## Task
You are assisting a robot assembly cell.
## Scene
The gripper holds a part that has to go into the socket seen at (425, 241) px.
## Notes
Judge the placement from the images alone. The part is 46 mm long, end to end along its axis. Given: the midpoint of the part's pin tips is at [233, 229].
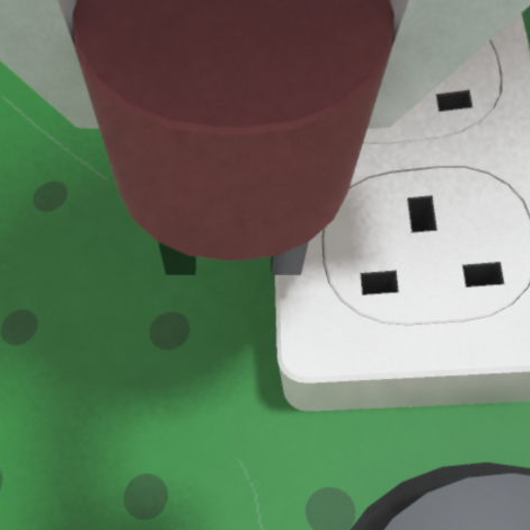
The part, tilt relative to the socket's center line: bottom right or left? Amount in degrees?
9° left

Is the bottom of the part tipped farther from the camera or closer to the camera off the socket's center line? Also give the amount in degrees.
1° closer

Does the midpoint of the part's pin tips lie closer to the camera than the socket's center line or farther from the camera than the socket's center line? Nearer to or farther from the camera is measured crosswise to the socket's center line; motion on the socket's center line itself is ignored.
closer
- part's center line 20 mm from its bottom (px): [233, 159]

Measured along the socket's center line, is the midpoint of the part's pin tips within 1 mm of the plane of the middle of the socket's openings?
no
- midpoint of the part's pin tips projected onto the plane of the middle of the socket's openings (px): [241, 260]
